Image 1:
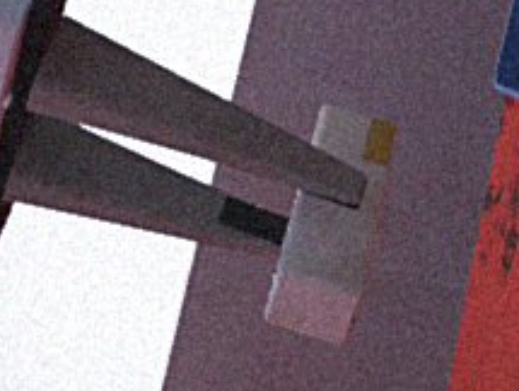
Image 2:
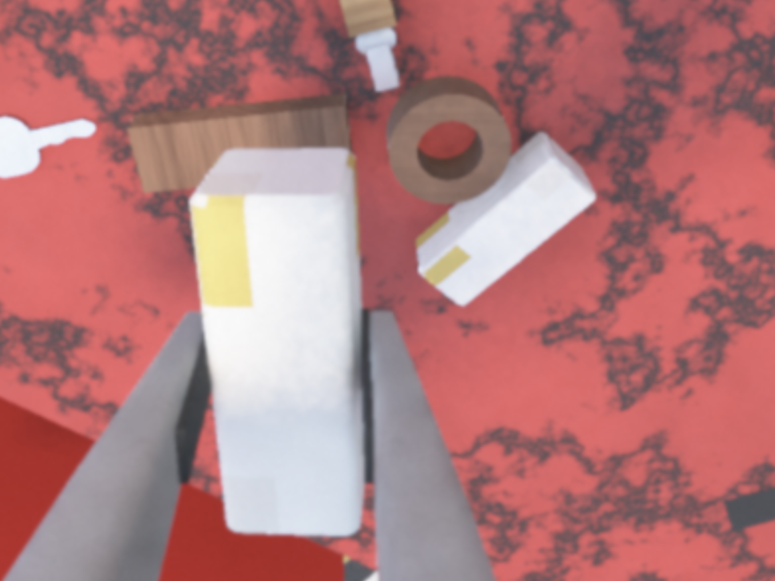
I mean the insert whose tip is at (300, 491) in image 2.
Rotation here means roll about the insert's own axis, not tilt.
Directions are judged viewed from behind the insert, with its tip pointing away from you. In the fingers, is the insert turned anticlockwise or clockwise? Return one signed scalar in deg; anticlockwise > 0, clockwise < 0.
-5
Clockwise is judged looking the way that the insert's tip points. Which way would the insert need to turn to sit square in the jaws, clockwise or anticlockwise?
Anticlockwise
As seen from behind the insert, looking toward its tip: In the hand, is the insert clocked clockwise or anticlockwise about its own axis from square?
Clockwise
